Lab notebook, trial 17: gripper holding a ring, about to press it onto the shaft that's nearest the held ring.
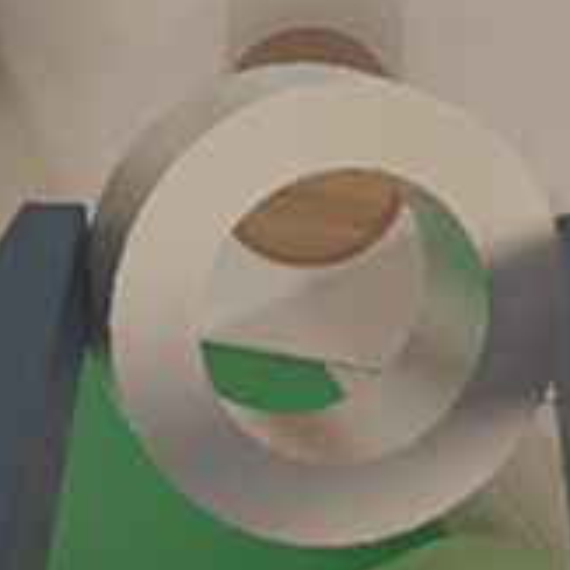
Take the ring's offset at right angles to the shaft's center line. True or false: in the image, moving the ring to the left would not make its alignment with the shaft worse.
False
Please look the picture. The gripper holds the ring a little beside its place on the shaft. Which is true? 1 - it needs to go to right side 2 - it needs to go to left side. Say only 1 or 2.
1
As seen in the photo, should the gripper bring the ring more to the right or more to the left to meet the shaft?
It should bring it more to the right.
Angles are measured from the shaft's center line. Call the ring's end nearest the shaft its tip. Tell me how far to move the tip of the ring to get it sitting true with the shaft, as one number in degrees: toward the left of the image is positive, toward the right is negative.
-16°
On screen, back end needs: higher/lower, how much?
Lower, 3°
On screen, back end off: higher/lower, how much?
Higher, 3°
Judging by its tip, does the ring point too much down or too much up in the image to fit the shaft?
down
